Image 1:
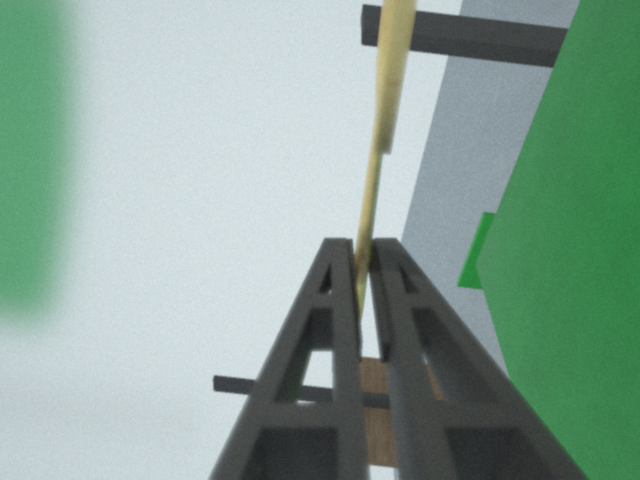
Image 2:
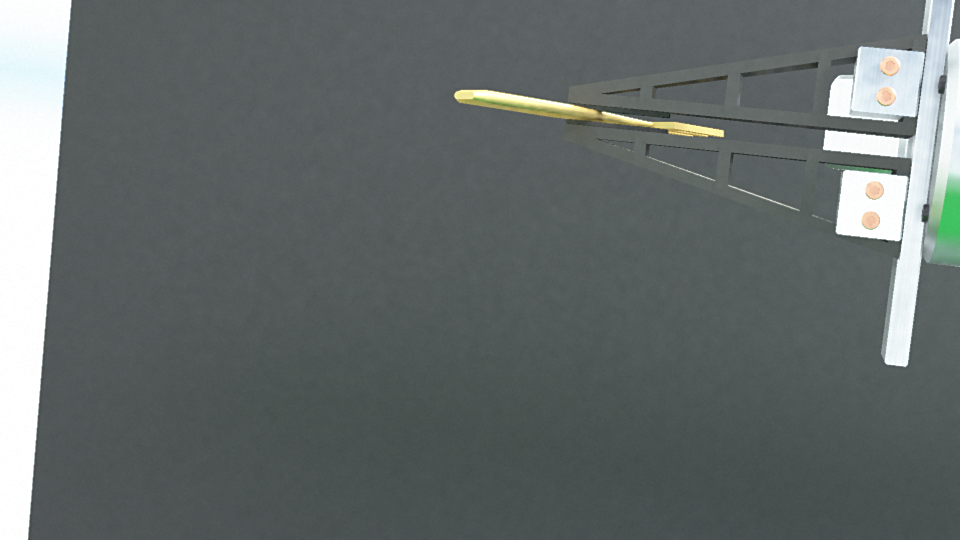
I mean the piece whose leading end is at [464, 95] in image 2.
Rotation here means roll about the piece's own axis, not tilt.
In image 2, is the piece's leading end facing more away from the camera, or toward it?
Toward

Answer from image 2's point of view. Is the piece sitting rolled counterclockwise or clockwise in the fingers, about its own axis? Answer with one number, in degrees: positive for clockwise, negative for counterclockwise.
-5
